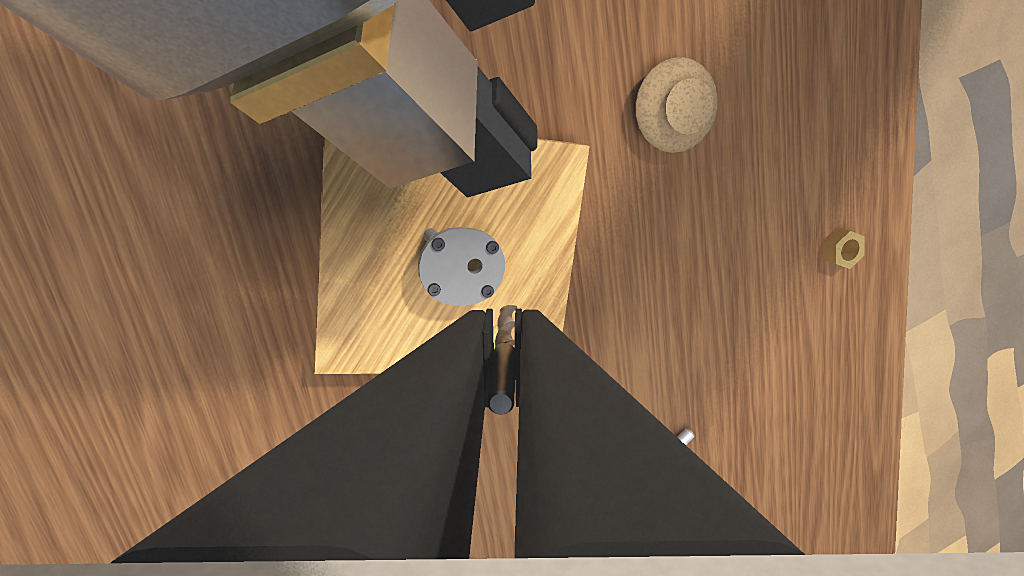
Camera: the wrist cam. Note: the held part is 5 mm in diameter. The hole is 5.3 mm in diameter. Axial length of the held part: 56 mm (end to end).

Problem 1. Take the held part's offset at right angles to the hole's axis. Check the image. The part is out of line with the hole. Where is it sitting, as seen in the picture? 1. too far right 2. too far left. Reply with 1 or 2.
2

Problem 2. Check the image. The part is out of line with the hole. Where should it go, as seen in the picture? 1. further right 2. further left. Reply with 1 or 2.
1

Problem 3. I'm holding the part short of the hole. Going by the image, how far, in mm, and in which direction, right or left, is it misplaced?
2.3 mm, left

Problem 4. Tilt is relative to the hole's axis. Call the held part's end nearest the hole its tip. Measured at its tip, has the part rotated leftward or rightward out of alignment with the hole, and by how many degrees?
Rightward, 18°

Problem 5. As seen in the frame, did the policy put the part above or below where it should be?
Above

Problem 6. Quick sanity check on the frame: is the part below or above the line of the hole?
Above
